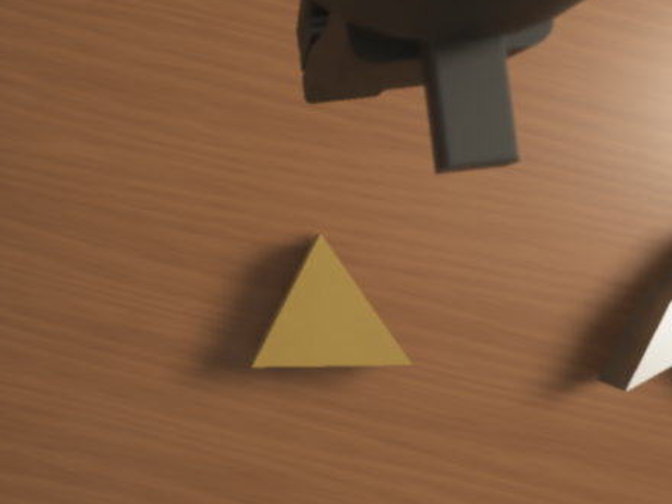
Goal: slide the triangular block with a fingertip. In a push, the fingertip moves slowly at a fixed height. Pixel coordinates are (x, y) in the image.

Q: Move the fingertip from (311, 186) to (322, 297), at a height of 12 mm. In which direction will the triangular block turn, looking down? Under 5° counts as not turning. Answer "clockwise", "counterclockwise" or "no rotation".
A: no rotation
